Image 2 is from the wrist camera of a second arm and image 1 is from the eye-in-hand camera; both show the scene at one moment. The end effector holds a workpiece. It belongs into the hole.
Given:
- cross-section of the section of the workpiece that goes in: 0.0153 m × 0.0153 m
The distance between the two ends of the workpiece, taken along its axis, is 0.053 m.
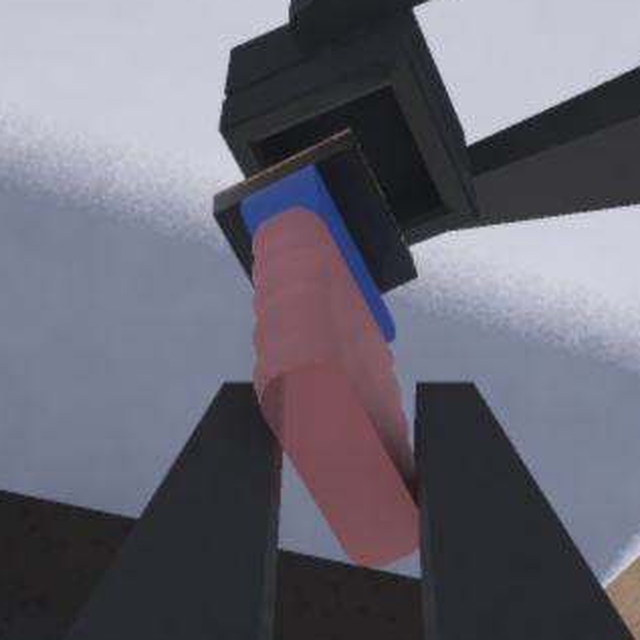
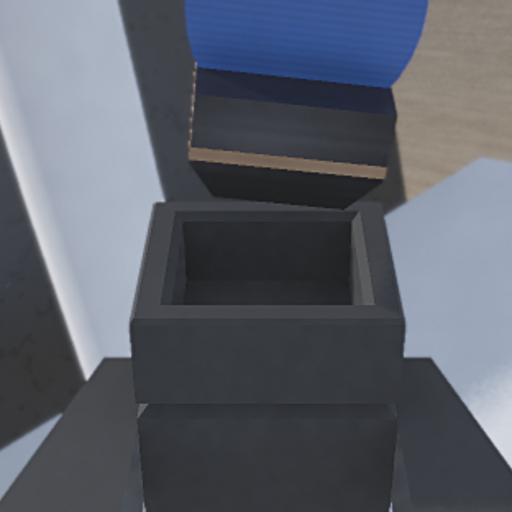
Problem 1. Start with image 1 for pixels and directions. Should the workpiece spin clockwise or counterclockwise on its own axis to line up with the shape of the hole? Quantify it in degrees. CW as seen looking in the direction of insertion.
1 degree clockwise
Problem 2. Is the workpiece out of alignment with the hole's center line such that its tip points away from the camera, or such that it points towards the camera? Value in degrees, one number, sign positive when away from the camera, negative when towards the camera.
+9
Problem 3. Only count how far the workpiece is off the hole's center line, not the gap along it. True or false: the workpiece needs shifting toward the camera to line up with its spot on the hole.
True
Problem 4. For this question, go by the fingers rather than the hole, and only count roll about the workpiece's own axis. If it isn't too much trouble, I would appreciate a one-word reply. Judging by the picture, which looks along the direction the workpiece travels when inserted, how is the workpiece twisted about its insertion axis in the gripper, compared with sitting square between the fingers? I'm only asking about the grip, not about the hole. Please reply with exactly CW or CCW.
CCW
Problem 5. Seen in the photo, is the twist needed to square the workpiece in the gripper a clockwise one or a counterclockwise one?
It's a clockwise twist.
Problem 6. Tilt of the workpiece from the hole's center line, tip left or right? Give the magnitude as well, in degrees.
3 degrees left
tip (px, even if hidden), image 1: (312, 212)
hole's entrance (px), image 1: (352, 177)
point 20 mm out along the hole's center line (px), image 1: (354, 274)
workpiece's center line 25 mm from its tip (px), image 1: (325, 307)
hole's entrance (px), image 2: (267, 254)
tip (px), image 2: (277, 169)
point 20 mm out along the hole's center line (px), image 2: (267, 17)
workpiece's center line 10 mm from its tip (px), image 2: (293, 59)
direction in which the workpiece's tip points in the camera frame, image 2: [-0.12, 0.73, 0.67]
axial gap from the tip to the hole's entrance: 6.0 mm
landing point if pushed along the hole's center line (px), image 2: (276, 231)
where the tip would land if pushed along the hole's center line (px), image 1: (313, 185)
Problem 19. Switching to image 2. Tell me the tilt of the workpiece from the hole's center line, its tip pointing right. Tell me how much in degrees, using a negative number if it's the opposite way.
-7
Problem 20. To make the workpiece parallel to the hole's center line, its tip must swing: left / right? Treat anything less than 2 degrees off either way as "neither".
right
